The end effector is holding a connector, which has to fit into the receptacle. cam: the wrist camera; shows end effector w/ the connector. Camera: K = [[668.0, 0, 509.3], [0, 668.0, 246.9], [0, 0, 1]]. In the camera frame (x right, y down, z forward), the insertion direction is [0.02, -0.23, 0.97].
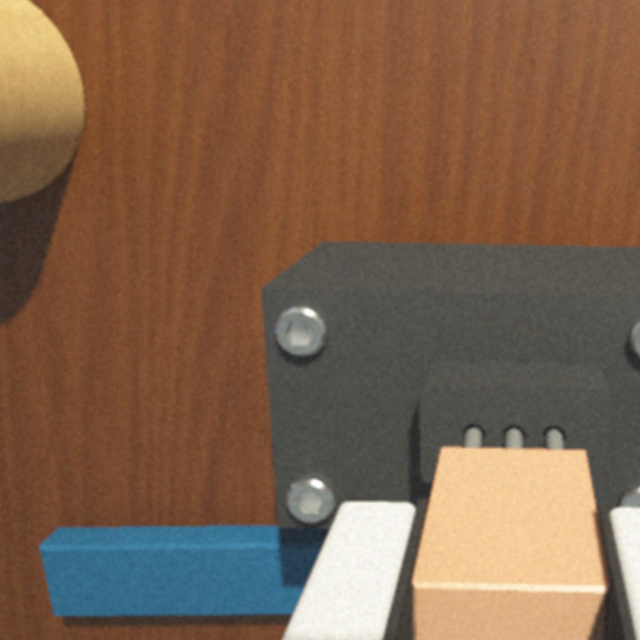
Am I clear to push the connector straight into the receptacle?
Yes. It's lined up and straight, so slide it straight in.
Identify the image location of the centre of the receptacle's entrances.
(513, 436)
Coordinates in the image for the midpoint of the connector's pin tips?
(513, 436)
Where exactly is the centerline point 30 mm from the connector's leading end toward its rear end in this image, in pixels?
(510, 618)
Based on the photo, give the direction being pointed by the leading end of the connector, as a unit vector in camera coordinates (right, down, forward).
[0.02, -0.23, 0.97]
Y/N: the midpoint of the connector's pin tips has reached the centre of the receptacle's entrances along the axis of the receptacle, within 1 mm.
yes
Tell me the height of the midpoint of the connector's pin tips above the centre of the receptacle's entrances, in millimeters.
0.2 mm
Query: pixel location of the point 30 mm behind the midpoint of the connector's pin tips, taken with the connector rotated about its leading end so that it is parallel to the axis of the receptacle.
(510, 618)
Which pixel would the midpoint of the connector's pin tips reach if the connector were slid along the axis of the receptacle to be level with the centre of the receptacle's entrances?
(513, 435)
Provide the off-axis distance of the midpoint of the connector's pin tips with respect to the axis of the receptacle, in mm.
0.1 mm
